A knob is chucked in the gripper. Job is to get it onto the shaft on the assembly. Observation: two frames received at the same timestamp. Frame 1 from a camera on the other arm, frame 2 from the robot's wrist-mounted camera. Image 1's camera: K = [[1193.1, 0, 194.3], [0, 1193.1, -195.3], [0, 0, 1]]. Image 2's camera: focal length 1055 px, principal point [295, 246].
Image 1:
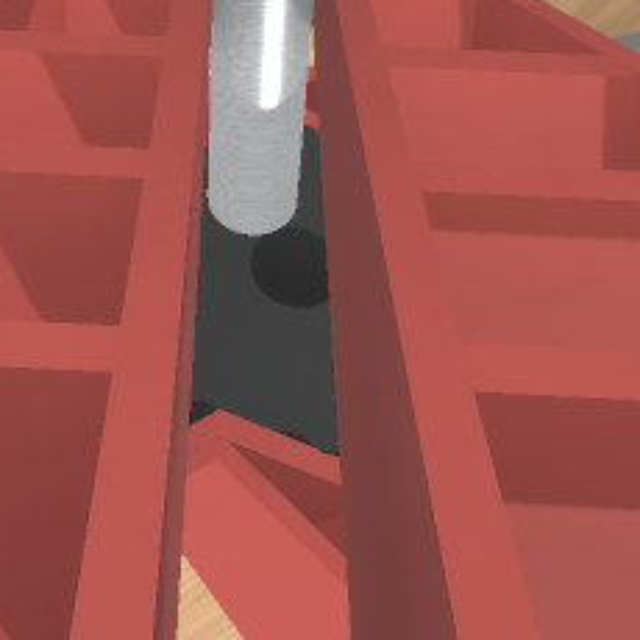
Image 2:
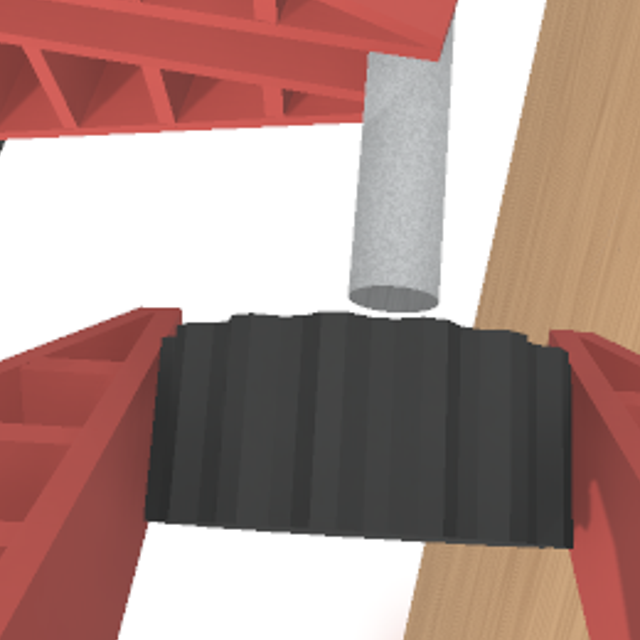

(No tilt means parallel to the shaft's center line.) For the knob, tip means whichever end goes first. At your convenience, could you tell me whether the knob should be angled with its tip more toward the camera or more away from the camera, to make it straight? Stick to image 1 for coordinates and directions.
Away
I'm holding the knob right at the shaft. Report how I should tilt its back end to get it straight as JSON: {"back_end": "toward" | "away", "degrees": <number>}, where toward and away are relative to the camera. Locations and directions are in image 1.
{"back_end": "toward", "degrees": 2}
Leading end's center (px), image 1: [295, 266]
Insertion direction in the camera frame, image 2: [0.10, -0.94, 0.33]
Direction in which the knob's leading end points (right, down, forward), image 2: [0.06, -0.96, 0.28]
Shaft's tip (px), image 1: [252, 197]
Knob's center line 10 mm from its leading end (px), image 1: [282, 332]
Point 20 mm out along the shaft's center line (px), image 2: [375, 548]
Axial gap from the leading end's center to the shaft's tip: 6.0 mm
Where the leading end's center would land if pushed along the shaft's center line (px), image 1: [299, 220]
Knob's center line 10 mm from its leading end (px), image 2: [357, 487]
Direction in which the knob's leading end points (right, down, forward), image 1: [0.07, -0.82, -0.57]
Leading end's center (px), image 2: [363, 356]
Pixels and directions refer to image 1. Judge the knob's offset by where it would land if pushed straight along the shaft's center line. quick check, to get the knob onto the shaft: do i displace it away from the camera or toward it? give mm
away from the camera, 1.9 mm
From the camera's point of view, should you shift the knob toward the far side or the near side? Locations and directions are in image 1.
The far side
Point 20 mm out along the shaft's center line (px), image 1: [244, 338]
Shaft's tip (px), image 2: [393, 299]
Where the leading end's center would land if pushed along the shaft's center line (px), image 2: [369, 283]
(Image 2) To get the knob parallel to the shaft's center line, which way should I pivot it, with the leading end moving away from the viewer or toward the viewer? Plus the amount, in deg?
4 degrees away
